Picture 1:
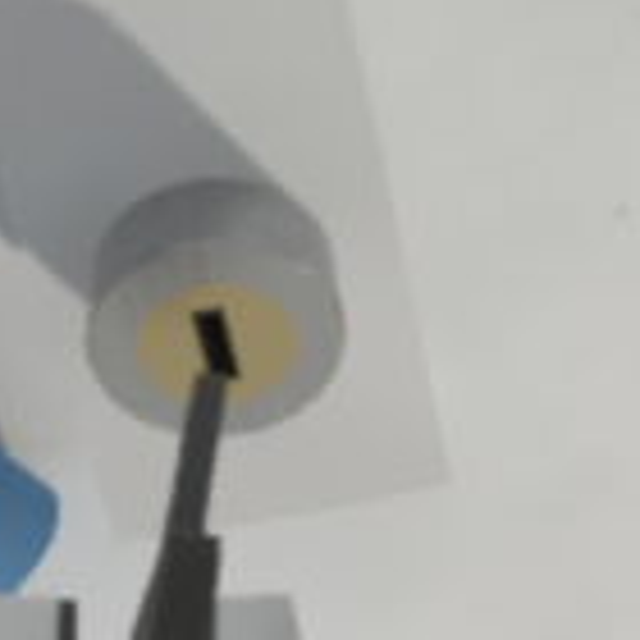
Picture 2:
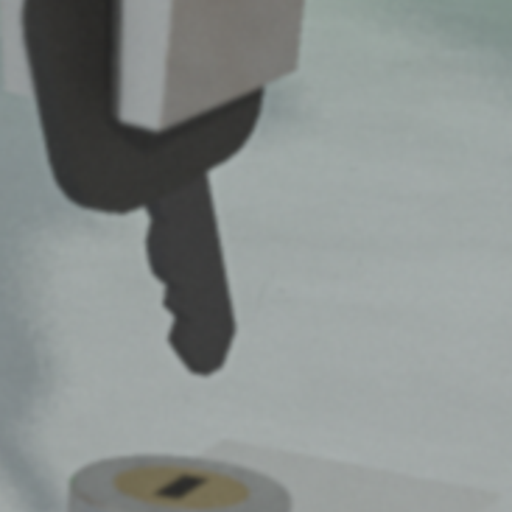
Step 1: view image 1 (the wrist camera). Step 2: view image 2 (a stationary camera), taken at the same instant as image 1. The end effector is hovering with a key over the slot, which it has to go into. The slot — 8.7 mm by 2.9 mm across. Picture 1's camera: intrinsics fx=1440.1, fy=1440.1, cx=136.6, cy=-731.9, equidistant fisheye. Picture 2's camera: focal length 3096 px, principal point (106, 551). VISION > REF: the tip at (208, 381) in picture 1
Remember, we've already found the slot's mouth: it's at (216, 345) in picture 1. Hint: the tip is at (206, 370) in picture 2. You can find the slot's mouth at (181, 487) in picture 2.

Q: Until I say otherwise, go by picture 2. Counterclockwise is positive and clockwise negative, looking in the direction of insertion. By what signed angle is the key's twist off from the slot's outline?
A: -22.3°

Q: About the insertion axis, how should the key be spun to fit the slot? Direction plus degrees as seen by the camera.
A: CCW 22.3°

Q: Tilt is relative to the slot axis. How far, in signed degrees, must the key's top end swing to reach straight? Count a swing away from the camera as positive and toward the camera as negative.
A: +9.7°

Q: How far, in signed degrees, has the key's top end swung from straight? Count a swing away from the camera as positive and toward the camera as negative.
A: -9.7°

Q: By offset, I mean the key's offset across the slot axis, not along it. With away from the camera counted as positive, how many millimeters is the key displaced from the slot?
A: 3.9 mm

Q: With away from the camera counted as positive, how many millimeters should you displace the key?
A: -3.9 mm

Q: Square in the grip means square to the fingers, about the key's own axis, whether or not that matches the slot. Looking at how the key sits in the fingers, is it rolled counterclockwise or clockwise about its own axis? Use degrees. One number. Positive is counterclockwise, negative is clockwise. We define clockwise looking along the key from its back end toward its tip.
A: -8.1

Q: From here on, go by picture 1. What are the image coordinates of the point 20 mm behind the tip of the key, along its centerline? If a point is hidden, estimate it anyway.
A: (174, 576)

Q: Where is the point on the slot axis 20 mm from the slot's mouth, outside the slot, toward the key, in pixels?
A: (220, 478)

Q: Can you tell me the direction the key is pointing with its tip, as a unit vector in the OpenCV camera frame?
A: [0.16, -0.13, 0.98]

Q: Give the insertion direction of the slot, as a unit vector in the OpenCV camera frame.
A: [0.03, 0.15, 0.99]

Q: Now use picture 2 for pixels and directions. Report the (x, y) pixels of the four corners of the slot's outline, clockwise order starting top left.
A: (152, 495), (183, 474), (210, 479), (178, 500)

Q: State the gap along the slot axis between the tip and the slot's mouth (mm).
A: 11.6 mm

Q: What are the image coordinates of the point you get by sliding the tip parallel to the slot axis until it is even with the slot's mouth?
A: (196, 477)

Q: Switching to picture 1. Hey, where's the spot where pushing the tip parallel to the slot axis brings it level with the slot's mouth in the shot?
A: (207, 310)

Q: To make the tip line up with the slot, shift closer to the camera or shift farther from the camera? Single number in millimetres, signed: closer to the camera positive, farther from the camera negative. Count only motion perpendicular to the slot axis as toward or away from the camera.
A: -4.1
